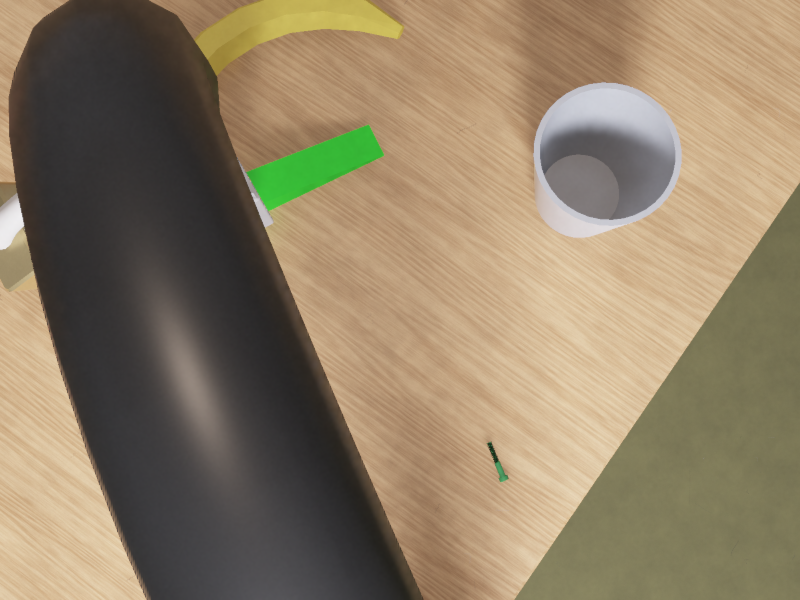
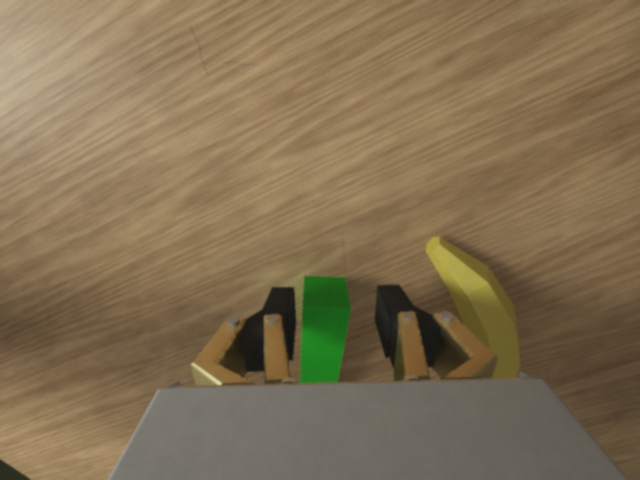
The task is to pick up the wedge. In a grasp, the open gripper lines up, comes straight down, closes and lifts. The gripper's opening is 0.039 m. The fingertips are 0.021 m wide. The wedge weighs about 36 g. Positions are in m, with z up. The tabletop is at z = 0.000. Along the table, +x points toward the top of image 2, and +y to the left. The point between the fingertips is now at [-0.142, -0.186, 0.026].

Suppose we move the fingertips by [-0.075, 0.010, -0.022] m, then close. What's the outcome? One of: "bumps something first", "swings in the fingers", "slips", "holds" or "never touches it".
holds

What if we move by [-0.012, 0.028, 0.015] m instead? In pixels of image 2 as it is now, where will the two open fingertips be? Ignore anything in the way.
[233, 346] and [319, 344]
